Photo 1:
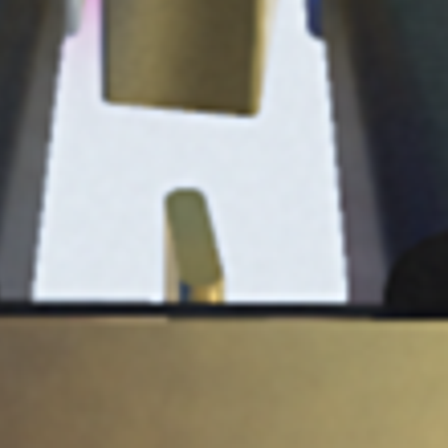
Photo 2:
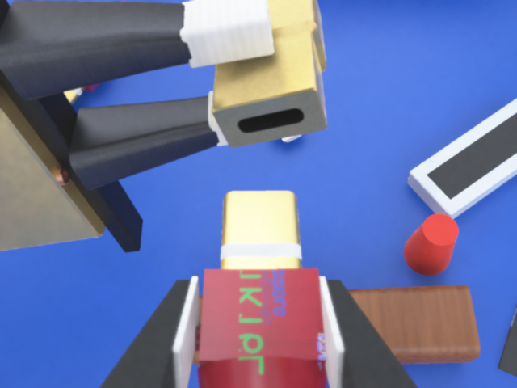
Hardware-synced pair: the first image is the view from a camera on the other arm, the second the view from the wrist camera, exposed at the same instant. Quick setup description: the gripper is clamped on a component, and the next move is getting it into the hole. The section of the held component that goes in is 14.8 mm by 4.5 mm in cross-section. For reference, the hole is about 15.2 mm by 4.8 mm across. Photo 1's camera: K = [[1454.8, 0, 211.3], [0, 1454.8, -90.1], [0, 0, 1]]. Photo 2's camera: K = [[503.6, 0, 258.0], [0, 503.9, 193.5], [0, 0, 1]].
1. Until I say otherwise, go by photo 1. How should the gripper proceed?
Turn the component 17 degrees counterclockwise, as seen from its tail end. Move the component 2.4 mm to the far side. Then push it straight in.

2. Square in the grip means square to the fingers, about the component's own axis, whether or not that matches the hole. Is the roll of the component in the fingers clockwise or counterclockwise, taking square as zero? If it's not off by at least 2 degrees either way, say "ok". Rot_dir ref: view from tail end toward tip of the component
ok

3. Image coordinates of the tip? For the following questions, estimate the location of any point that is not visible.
[193, 234]

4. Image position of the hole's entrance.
[198, 37]

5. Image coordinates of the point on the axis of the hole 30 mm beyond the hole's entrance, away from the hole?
[191, 289]

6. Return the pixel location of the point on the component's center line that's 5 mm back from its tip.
[193, 274]

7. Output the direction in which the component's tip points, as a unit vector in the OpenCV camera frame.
[0.01, -0.88, -0.48]

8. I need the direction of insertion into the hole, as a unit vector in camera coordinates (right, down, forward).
[0.02, -0.88, -0.47]

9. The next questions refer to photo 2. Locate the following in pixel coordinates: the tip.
[260, 197]

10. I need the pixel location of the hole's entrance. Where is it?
[270, 120]

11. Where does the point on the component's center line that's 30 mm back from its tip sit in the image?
[262, 343]

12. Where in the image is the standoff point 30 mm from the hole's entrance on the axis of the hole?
[272, 235]

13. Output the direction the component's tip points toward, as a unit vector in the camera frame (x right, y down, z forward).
[-0.01, -0.80, 0.60]

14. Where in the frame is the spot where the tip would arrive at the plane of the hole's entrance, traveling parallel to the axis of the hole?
[260, 122]

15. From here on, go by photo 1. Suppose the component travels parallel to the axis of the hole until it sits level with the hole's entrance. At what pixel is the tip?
[197, 52]

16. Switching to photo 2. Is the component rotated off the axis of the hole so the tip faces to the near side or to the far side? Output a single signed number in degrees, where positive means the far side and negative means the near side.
1

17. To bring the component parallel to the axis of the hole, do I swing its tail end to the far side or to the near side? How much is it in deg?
Far side, 1 degree
